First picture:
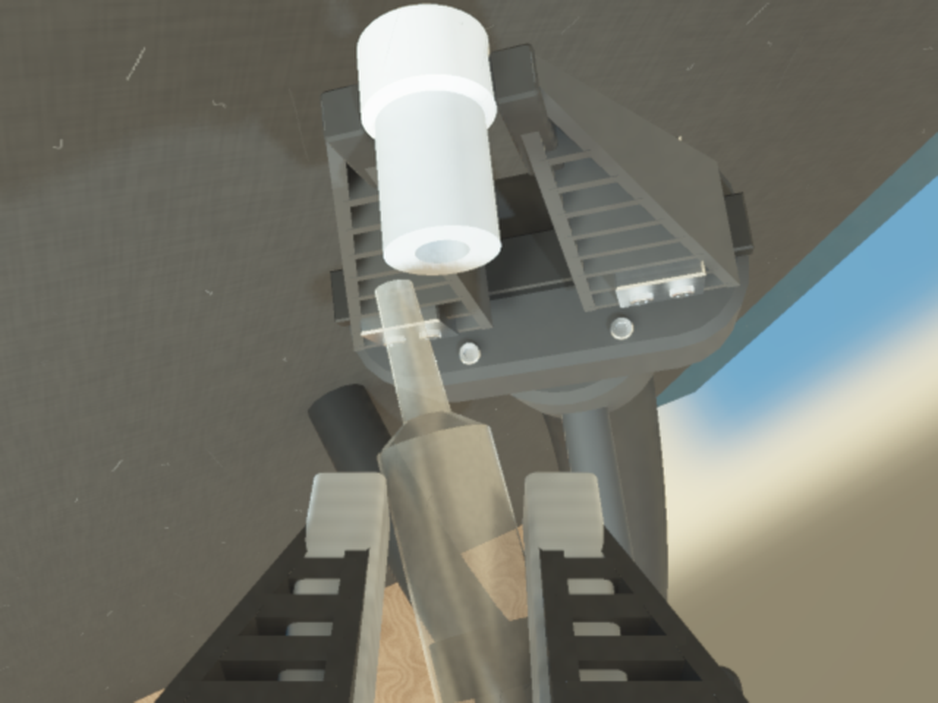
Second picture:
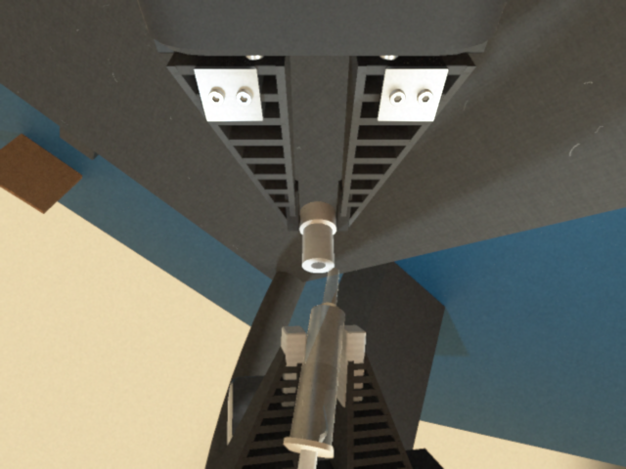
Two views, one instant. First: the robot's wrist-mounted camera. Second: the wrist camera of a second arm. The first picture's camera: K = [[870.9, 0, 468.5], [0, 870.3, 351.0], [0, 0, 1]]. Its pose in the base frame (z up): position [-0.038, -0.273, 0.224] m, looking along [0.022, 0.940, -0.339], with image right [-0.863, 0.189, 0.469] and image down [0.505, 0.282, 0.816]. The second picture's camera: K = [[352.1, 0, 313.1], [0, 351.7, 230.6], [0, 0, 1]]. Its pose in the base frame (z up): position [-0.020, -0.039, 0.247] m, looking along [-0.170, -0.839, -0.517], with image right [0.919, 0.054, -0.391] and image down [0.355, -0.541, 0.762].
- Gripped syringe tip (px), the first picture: [393, 287]
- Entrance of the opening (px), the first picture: [442, 251]
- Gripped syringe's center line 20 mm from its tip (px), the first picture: [433, 443]
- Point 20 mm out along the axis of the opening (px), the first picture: [457, 412]
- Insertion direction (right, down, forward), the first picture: [-0.10, -0.95, 0.30]
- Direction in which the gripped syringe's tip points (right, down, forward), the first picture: [-0.26, -0.93, 0.26]
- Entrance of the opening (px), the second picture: [318, 265]
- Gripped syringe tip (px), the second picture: [334, 270]
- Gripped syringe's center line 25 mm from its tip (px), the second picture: [326, 324]
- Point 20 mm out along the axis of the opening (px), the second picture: [318, 309]
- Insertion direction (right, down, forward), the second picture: [0.00, -0.84, 0.54]
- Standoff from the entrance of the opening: 2.9 mm
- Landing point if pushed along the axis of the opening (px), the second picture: [333, 264]
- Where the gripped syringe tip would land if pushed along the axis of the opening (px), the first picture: [392, 266]
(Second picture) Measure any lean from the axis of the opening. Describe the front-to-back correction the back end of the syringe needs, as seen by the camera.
Leaning away from the camera
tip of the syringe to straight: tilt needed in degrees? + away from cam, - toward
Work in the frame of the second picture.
-5°
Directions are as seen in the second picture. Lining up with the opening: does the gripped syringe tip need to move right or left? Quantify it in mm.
Left, 6.9 mm
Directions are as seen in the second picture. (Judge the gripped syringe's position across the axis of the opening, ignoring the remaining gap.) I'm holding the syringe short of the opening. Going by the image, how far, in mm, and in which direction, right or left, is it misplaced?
6.9 mm, right
